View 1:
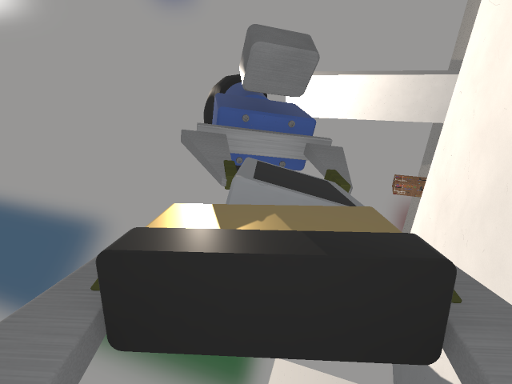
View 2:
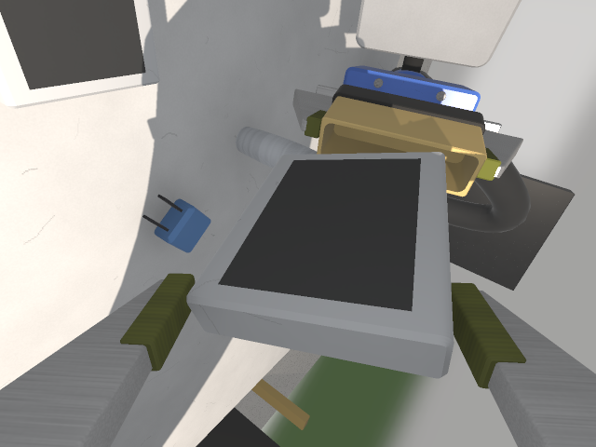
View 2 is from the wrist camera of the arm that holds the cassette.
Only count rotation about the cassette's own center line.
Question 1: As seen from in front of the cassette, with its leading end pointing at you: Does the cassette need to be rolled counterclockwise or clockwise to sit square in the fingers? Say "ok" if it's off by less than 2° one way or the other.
counterclockwise

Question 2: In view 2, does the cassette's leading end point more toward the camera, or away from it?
away

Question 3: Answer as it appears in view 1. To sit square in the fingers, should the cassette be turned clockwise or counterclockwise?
counterclockwise

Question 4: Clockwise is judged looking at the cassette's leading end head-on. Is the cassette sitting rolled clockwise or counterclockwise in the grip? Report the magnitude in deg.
9.4° clockwise
